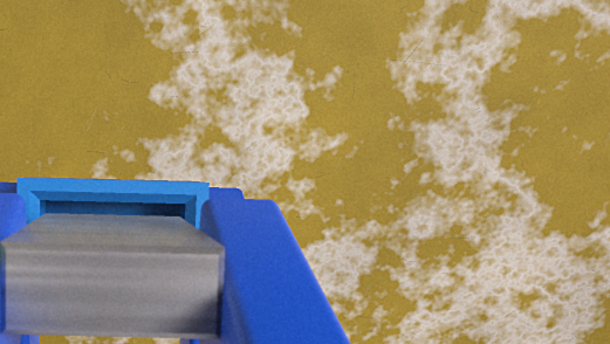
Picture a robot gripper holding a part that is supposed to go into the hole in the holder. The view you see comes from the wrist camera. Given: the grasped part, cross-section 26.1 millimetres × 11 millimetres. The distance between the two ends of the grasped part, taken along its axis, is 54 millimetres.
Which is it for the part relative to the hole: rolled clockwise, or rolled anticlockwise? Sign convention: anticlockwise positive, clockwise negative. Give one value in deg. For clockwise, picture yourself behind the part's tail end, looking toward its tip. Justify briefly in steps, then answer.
Across its tip, its midline runs from (49, 240) to (174, 243)
Matched to the hole, that would run from (49, 240) to (174, 243)
So it's rolled about 0°
Final answer: 0

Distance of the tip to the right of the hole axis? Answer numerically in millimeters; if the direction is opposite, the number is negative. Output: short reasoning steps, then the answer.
Tip at (111, 242), hole at (111, 239)
Gap along the axis ≈ 6.7 mm
Pushed straight in, it lands at (112, 238)
Its miss has a component of 0.2 px to the right
Scale that way ≈ 4.81 px/mm
Offset = 0.2 / 4.81 = 0.0 mm
Final answer: 0.0

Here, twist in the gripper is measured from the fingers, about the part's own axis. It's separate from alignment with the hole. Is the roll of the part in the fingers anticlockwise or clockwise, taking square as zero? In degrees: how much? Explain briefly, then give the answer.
Across its tip, its midline runs from (49, 240) to (174, 243)
Square in the fingers, that would run from (49, 240) to (174, 243)
So it's rolled about 0°
Final answer: 0°

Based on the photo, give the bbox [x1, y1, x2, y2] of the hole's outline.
[38, 200, 186, 277]

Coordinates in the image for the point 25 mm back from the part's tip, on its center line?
(111, 259)

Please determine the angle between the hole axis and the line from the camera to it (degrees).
6°

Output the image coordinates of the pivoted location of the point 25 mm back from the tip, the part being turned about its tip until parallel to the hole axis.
(111, 259)
